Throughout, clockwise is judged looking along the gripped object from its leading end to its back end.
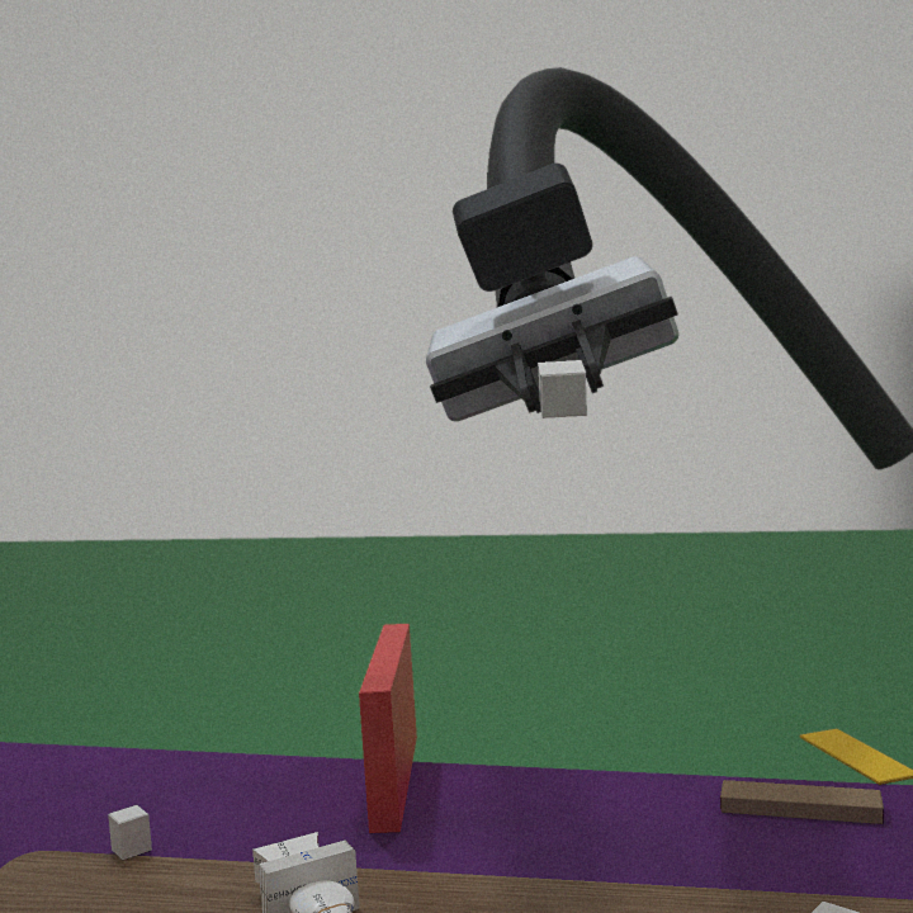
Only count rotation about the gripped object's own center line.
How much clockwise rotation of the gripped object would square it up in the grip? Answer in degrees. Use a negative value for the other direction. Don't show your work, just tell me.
-17

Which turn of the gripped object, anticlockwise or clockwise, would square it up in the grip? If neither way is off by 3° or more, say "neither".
anticlockwise
